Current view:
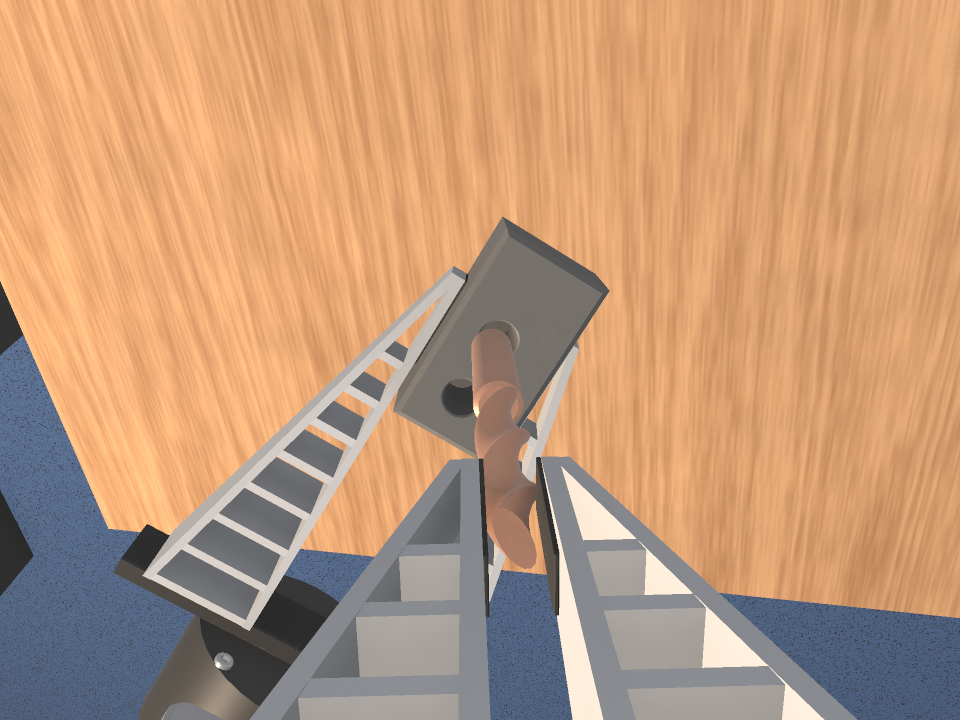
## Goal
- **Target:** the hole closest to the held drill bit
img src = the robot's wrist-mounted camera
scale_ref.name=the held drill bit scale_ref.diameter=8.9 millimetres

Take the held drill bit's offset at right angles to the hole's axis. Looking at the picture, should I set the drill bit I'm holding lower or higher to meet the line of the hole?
lower

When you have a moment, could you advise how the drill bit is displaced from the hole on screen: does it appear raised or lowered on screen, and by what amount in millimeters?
Raised, 1.2 mm

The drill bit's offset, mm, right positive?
-2.0 mm

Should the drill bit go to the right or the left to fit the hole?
It should go to the right.
